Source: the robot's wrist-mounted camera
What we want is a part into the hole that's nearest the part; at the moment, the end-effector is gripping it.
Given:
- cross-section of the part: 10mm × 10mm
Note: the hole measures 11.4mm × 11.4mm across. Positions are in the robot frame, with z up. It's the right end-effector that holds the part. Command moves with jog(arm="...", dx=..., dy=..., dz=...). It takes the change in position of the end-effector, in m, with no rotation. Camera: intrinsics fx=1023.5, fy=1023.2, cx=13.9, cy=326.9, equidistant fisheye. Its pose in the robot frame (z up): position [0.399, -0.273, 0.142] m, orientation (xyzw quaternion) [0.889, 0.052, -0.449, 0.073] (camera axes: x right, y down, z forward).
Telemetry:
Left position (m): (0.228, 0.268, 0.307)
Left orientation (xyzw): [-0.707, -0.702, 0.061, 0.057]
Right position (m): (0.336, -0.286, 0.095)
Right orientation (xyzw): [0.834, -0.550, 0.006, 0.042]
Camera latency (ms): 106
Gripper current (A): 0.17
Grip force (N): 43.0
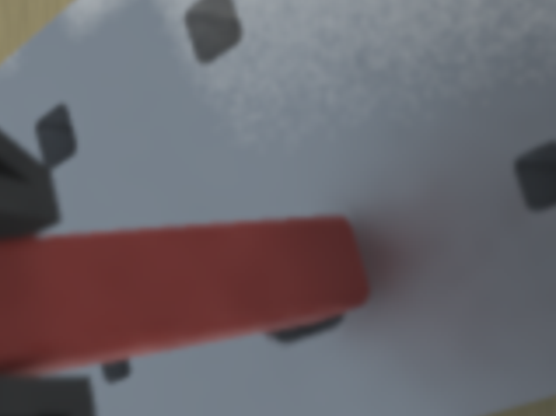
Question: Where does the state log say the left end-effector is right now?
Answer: (0.228, 0.268, 0.307)
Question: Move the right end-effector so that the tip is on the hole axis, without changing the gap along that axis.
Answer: jog(arm="right", dx=-0.004, dy=-0.002, dz=0.000)
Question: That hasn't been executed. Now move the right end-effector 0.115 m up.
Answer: jog(arm="right", dx=0.000, dy=0.000, dz=0.115)
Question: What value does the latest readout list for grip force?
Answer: 43.0 N
